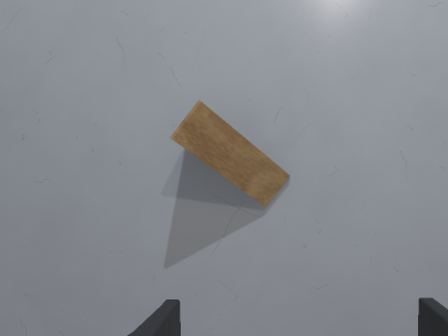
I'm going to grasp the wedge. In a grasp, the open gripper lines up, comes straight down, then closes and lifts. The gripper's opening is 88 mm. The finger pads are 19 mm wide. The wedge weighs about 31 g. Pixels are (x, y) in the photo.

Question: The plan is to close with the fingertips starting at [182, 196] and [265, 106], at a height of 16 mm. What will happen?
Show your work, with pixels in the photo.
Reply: Way in: clear.
The fingers overlap it by 16 mm from their tips.
Width at the pads: 31 mm
Once gripped, the pads press on it head-on.
Weight: about 31 g
Center of mass: [224, 149], 1 mm horizontally from the middle of where it's gripped
The pads can hold that.
Answer: It's held firmly, and lifts cleanly.
